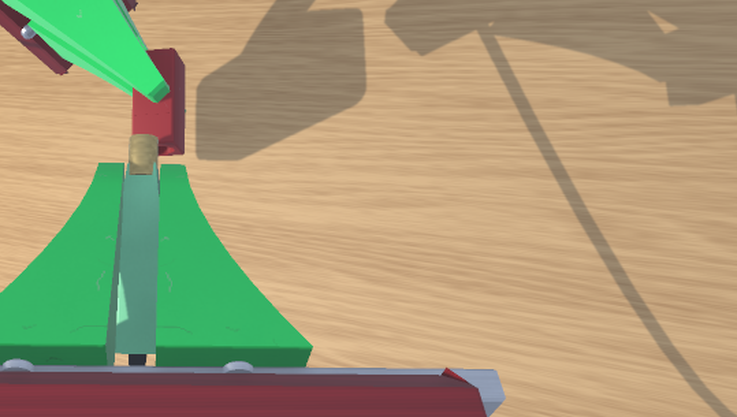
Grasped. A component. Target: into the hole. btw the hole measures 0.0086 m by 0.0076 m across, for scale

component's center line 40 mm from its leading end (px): (138, 314)
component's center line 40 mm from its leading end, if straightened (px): (140, 314)

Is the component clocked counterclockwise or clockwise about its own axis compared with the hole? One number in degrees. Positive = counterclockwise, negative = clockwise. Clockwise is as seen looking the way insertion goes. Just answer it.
-6

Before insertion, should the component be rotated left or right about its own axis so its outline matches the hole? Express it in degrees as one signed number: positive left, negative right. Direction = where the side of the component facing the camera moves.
+6

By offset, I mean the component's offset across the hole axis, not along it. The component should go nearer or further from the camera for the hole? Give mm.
Further, 11.6 mm.
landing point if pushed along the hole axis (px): (143, 137)
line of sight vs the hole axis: 75°

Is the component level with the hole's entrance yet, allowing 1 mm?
yes

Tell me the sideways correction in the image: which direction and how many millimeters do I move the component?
Right, 3.6 mm
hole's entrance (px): (158, 150)
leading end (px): (143, 137)
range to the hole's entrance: 16.8 cm
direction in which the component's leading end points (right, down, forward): [0.01, -0.97, 0.22]
